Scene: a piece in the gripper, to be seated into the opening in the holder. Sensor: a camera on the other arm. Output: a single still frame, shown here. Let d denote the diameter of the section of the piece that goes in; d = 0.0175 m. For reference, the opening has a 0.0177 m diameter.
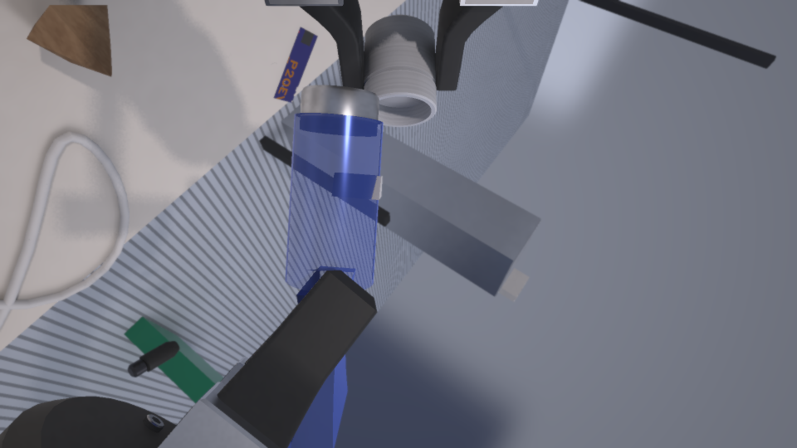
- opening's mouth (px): x=400, y=112
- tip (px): x=341, y=92
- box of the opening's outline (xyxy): [369, 96, 431, 125]
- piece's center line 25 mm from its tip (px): x=334, y=202
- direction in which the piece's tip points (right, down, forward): [0.08, -0.99, -0.12]
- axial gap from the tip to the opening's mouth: 7 mm
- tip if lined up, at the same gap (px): x=400, y=135
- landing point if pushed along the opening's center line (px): x=341, y=64
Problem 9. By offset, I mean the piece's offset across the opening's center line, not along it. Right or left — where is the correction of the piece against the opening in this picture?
Right
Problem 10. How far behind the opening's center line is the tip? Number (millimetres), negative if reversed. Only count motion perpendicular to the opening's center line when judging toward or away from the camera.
-23
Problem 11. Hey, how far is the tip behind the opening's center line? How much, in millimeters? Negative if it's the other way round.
-23
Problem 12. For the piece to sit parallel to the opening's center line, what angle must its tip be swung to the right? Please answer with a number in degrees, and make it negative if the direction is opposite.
-4
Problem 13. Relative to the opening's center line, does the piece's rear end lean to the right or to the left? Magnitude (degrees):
left, 4°
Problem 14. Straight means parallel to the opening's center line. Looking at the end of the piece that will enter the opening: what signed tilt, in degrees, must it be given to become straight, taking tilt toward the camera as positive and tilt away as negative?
-20°
